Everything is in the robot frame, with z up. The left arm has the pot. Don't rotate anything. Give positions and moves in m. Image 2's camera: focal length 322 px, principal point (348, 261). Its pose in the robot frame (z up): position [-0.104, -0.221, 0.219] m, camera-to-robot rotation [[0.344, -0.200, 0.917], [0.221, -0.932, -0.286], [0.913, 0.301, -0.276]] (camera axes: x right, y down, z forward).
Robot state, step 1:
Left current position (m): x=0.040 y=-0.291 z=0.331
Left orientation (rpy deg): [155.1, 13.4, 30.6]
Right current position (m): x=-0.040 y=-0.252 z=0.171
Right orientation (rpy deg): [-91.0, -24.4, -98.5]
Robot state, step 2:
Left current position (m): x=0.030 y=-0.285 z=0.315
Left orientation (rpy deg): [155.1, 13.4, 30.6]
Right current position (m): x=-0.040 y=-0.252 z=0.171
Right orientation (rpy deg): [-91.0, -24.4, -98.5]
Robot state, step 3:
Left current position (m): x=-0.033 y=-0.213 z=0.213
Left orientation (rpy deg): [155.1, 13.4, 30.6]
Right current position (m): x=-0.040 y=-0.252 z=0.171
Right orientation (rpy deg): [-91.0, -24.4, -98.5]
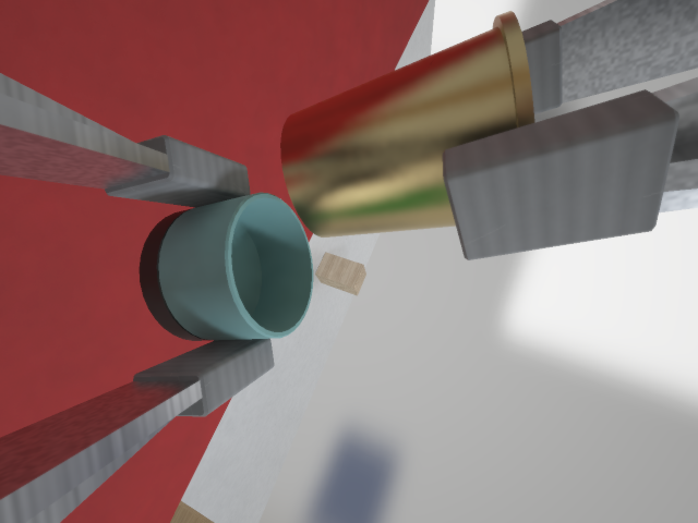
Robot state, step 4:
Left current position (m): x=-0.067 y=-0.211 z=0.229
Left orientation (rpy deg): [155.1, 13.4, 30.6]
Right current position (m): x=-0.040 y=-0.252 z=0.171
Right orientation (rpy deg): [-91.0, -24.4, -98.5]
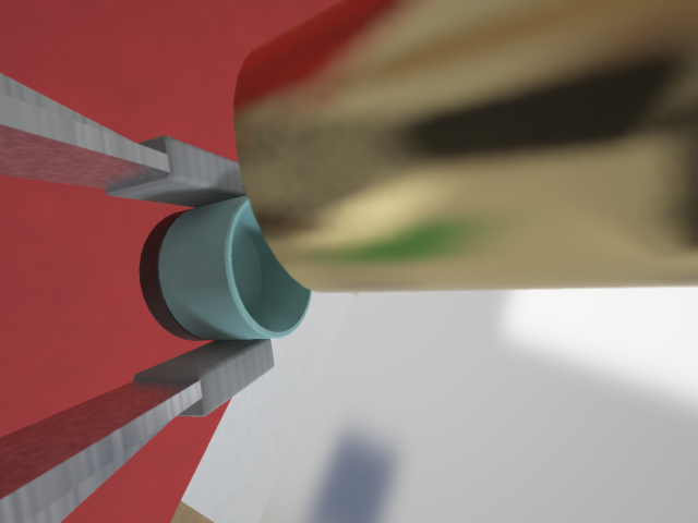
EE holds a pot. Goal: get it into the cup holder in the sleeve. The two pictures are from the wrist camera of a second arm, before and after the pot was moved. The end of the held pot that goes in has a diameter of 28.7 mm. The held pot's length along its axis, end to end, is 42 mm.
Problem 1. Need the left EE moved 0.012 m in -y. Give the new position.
x=-0.067 y=-0.223 z=0.229
